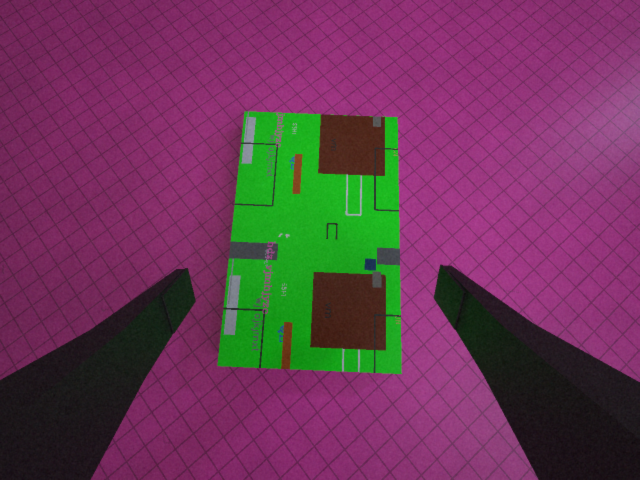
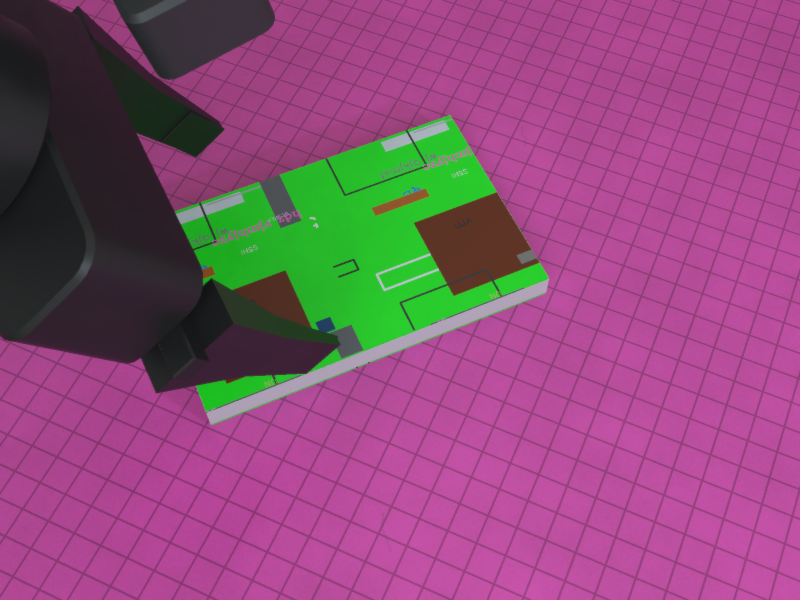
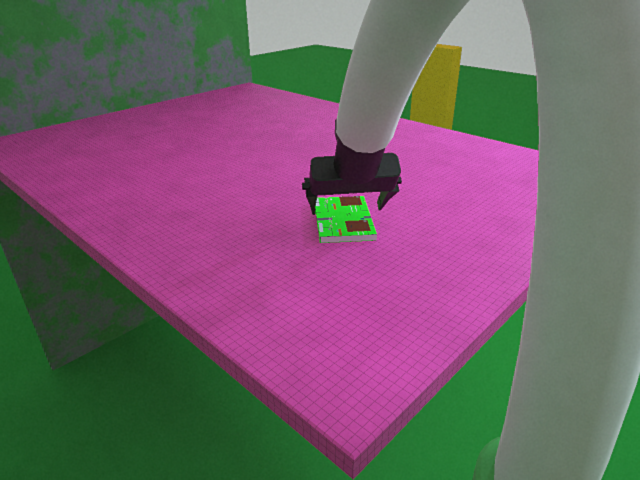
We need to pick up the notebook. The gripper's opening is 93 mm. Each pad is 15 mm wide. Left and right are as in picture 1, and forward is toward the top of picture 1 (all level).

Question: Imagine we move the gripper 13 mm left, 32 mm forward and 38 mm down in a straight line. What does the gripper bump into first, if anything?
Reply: The notebook
